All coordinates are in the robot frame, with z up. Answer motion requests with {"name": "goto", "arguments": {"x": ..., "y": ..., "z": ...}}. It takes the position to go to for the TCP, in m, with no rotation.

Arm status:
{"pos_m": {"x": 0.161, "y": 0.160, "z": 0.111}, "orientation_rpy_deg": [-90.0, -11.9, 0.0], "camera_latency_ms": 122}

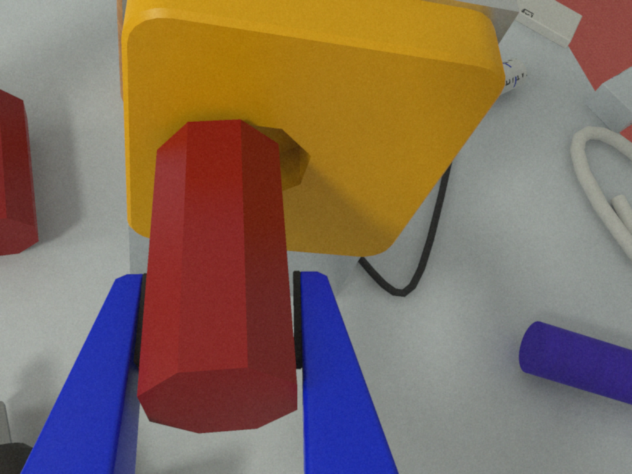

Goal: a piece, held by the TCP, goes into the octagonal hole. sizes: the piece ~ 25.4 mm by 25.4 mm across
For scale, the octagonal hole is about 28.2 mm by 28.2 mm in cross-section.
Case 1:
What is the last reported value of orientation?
[-90.0, -11.9, 0.0]
